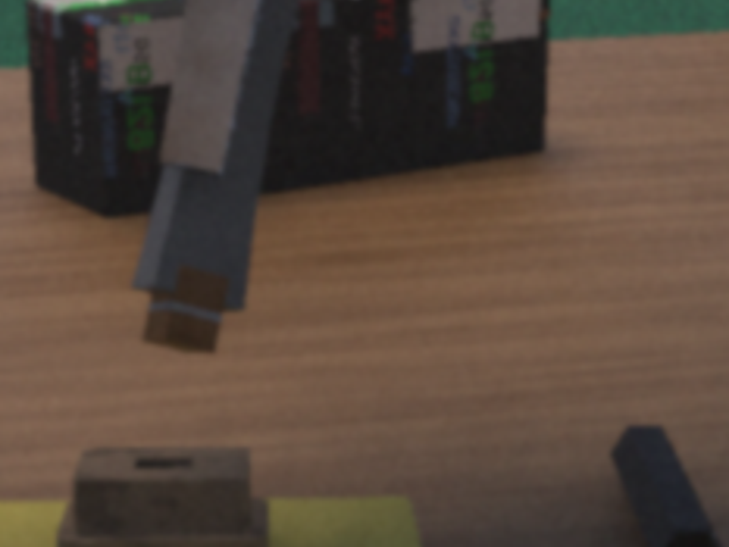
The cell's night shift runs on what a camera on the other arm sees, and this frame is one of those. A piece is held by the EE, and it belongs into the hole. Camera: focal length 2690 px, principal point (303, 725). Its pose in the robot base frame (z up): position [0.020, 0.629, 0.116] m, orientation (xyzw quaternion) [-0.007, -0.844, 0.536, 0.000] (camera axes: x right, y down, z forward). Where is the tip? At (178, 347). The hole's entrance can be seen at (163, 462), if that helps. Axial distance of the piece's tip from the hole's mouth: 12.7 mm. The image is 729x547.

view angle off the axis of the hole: 79°

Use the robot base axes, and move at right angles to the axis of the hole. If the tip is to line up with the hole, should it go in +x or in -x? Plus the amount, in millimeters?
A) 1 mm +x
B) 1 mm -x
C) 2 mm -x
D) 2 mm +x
D

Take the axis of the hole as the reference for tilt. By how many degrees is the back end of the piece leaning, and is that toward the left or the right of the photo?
13°, toward the right.

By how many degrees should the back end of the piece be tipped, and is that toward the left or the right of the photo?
13°, toward the left.

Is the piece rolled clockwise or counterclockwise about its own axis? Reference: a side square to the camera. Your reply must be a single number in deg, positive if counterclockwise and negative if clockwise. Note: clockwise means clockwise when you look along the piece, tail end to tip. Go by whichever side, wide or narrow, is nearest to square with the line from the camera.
24

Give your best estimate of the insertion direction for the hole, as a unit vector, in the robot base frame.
[0.00, 0.15, -0.99]

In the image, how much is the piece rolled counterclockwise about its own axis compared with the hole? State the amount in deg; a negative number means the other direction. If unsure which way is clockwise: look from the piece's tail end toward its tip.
26

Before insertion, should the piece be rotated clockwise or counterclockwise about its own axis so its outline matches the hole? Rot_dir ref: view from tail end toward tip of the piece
clockwise
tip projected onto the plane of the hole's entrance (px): (180, 465)

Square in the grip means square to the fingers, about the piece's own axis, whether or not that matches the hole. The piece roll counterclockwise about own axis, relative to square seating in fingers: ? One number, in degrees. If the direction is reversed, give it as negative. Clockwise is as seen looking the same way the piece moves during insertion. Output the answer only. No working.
27

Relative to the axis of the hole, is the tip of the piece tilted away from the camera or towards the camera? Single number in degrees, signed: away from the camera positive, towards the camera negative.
-15

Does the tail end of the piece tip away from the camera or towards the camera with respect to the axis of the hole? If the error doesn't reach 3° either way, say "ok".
away

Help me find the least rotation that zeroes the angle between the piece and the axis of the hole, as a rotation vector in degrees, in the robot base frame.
[-15, 12, 2]

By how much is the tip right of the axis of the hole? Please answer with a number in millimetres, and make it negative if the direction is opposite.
2

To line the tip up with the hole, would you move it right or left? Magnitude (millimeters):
left, 2 mm
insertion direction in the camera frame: [0.01, 0.96, 0.28]
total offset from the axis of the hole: 2 mm
